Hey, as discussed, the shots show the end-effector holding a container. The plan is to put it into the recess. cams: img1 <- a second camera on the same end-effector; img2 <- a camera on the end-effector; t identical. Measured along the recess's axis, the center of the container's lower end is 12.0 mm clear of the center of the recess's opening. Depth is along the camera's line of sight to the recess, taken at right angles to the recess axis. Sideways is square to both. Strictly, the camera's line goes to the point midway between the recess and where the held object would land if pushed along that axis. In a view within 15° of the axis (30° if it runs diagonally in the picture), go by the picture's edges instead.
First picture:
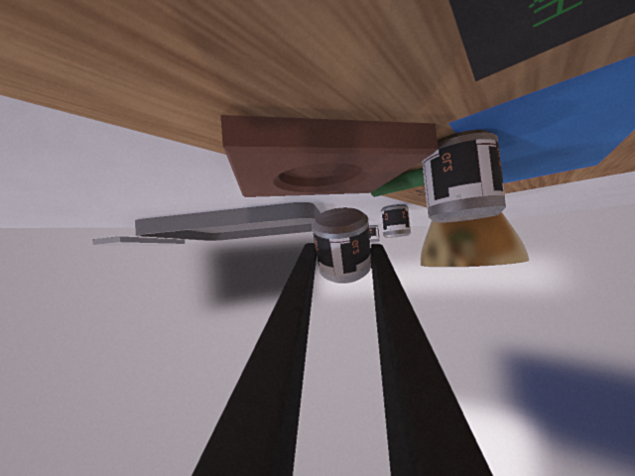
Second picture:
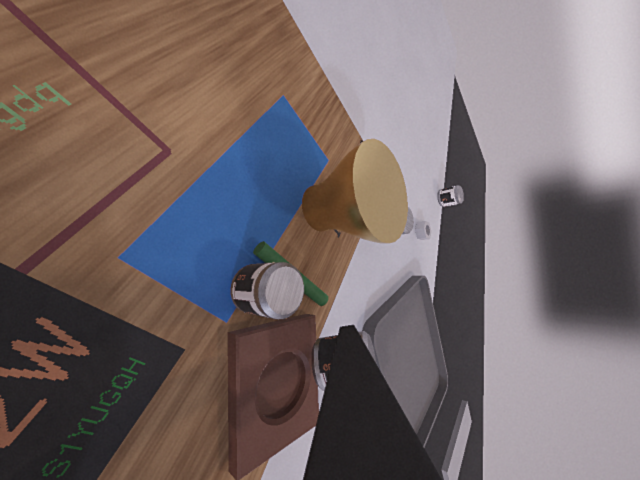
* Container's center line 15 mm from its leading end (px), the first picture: [342, 247]
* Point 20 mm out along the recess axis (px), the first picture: [325, 234]
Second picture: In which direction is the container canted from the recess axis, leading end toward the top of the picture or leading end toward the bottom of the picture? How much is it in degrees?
23.7 deg down
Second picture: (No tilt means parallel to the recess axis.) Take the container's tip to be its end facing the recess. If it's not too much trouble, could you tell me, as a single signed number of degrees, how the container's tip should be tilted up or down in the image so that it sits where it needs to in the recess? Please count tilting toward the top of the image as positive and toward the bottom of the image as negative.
+23.7°
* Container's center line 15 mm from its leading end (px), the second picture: [347, 360]
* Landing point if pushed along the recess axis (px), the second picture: [302, 358]
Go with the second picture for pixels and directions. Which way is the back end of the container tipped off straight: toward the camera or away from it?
The back end is tipped away from the camera.
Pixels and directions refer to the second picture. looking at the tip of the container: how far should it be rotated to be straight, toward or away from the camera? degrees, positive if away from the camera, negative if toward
+20.0°
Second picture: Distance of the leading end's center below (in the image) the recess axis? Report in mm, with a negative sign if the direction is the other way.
-14
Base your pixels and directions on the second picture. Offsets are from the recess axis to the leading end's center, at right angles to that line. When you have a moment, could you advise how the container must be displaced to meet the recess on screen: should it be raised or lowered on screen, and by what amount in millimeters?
Lowered, 14 mm
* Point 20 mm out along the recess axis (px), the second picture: [313, 398]
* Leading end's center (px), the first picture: [339, 216]
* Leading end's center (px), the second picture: [318, 363]
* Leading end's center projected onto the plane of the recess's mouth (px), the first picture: [336, 188]
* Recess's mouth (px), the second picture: [285, 385]
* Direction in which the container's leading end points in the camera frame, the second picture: [-0.95, 0.23, 0.21]
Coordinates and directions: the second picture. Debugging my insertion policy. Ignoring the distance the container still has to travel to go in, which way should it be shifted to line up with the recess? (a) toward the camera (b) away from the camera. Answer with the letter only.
a
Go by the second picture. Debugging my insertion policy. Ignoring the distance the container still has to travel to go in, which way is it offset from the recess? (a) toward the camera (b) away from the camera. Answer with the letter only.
b
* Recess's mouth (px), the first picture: [320, 180]
